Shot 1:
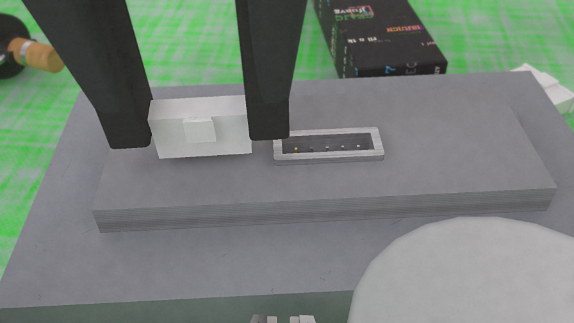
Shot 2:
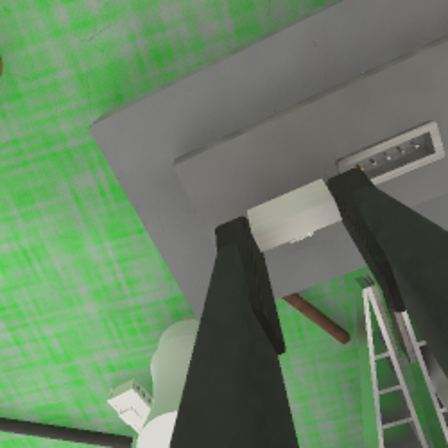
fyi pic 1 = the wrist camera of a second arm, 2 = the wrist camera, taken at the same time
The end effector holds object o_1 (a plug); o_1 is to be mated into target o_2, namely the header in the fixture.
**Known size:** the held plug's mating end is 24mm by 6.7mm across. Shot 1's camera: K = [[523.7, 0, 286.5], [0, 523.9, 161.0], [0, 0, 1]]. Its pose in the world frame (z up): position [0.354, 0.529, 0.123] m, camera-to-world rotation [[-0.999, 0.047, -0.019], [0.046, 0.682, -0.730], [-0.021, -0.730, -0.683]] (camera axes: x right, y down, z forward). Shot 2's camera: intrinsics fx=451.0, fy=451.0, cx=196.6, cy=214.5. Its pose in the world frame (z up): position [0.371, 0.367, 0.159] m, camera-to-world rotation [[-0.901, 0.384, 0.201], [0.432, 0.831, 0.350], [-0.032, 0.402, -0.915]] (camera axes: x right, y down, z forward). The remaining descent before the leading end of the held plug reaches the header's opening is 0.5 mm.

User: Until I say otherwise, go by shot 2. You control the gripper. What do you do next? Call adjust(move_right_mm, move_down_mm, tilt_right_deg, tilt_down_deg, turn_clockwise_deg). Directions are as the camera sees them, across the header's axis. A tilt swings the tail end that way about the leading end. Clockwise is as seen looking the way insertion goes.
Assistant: adjust(28.9, -13.9, -2, -5, 1)
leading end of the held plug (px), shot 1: [206, 147]
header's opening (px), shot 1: [327, 142]
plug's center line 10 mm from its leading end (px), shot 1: [200, 119]
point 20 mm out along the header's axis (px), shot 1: [329, 80]
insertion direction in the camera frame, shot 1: [0.02, 0.73, 0.68]
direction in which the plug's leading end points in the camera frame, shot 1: [0.02, 0.67, 0.74]
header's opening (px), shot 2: [390, 159]
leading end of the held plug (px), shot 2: [287, 203]
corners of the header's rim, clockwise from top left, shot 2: [346, 165], [429, 131], [435, 152], [354, 186]
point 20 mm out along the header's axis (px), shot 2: [419, 182]
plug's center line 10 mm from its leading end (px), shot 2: [293, 218]
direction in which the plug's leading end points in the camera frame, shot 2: [0.00, -0.47, 0.88]
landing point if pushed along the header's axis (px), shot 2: [287, 202]
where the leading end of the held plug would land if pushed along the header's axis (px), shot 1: [206, 148]
